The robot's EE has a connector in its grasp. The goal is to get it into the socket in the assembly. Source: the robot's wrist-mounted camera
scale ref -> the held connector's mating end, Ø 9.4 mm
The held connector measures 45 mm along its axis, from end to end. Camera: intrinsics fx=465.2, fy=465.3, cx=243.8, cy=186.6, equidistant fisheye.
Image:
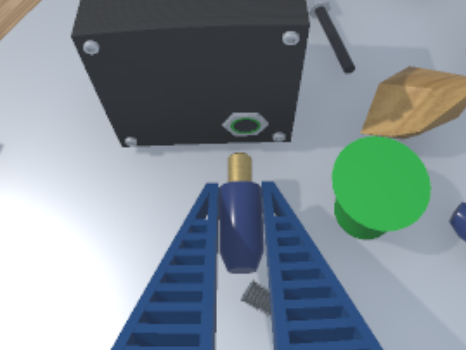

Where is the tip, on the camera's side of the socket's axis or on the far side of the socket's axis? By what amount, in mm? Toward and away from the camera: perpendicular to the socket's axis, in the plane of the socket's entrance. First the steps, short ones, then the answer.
Tip at (239, 155), socket at (245, 126)
Gap along the axis ≈ 13.4 mm
Pushed straight in, it lands at (238, 126)
Its miss has a component of 0.1 px away from the camera
Scale that way ≈ 1.3 px/mm
Offset = 0.1 / 1.3 = 0.1 mm
Answer: 0.1 mm to the far side
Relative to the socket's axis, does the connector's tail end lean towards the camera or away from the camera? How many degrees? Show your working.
Tip at (239, 155)
30 mm back along its center line: (241, 230)
If it were straight, that would be at (241, 229)
The difference has a component of 0.4 px away from the camera
At about 0.88 px/mm, that's 0.4 / 0.88 = 0.5 mm
Its tail end leans asin(0.5 / 30) = 1° that way, so its tip points towards the camera
Answer: 1° away
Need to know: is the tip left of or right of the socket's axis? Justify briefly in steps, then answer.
Tip at (239, 155), socket at (245, 126)
Gap along the axis ≈ 13.4 mm
Pushed straight in, it lands at (238, 126)
Its miss has a component of 7.0 px left
Scale that way ≈ 2.5 px/mm
Offset = 7.0 / 2.5 = 2.8 mm
Answer: Left
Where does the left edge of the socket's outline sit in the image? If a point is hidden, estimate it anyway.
(233, 126)
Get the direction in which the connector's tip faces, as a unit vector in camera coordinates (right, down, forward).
[-0.02, -0.92, 0.39]
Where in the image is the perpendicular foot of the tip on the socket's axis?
(246, 155)
